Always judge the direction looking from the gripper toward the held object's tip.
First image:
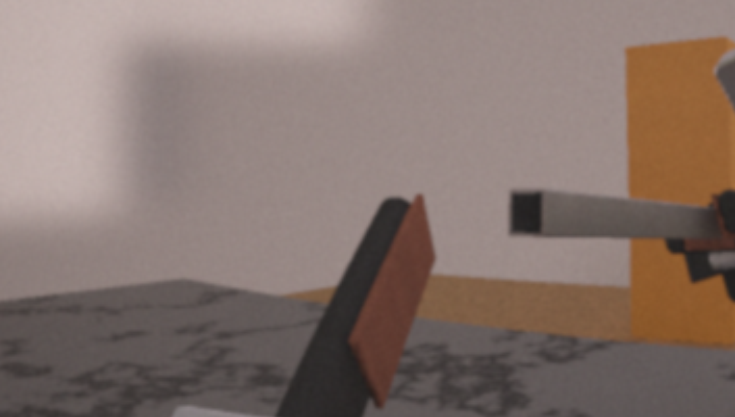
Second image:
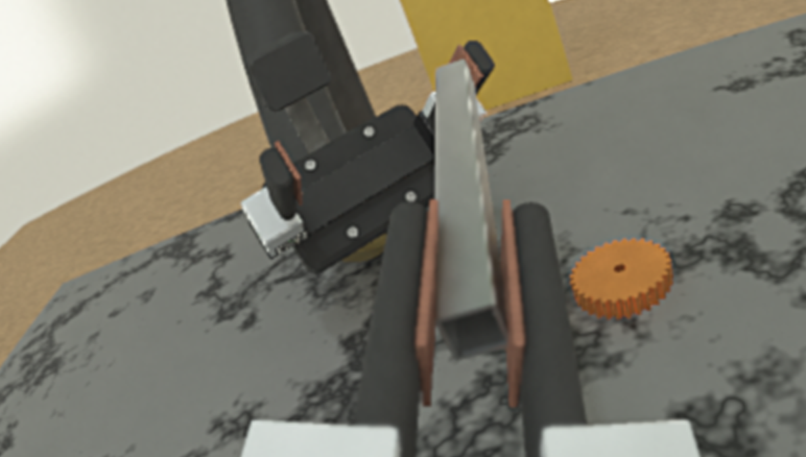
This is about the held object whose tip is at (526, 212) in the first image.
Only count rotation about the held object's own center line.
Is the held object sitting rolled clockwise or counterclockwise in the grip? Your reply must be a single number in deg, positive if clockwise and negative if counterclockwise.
-19
